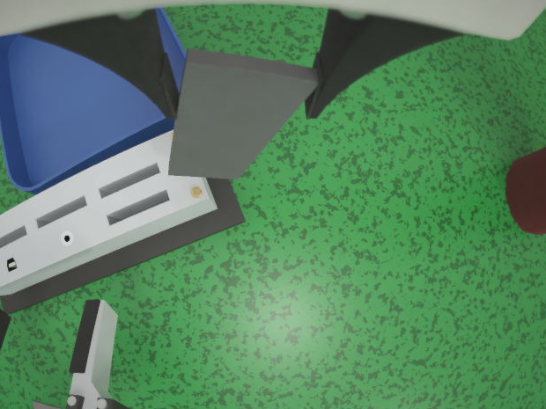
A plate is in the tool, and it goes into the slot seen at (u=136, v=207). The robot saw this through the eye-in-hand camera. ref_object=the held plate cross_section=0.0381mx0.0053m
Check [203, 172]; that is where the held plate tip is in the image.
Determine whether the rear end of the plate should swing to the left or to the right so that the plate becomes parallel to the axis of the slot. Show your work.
Leading end at [203, 172]
50 mm back along its center line: [221, 135]
If it were straight, that would be at [185, 143]
The difference has a component of 35.2 px to the right
At about 2.48 px/mm, that's 35.2 / 2.48 = 14.2 mm
Its rear end leans asin(14.2 / 50) = 16° that way, so its leading end points to the left
Final answer: left

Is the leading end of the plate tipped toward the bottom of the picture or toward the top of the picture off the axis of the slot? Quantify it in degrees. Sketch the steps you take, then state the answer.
Leading end at [203, 172]
50 mm back along its center line: [221, 135]
If it were straight, that would be at [185, 143]
The difference has a component of 8.9 px toward the top of the picture
At about 2.34 px/mm, that's 8.9 / 2.34 = 3.8 mm
Its rear end leans asin(3.8 / 50) = 4° that way, so its leading end points toward the bottom of the picture
Final answer: 4° down

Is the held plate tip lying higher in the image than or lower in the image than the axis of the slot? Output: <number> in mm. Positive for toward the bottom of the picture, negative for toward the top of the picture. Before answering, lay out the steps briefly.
Leading end at [203, 172], slot at [136, 207]
Gap along the axis ≈ 7.3 mm
Pushed straight in, it lands at [205, 175]
Its miss has a component of 30.7 px toward the top of the picture
Scale that way ≈ 1.74 px/mm
Offset = 30.7 / 1.74 = 17.6 mm
Final answer: -17.6

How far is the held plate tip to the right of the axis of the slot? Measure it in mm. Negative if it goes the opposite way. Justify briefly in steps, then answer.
Leading end at [203, 172], slot at [136, 207]
Gap along the axis ≈ 7.3 mm
Pushed straight in, it lands at [205, 175]
Its miss has a component of 67.9 px to the right
Scale that way ≈ 1.71 px/mm
Offset = 67.9 / 1.71 = 39.7 mm
Final answer: +39.7

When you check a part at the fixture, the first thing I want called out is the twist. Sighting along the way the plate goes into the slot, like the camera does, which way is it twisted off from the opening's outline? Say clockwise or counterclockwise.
clockwise

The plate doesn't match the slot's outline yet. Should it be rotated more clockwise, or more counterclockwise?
It should be rotated more counterclockwise.

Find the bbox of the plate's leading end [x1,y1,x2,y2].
[168, 166, 238, 179]

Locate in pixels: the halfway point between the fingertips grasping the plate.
[241, 106]

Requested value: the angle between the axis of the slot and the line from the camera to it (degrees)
21

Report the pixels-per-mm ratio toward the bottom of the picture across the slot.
1.7

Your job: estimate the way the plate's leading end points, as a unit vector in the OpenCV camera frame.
[-0.25, 0.19, 0.95]
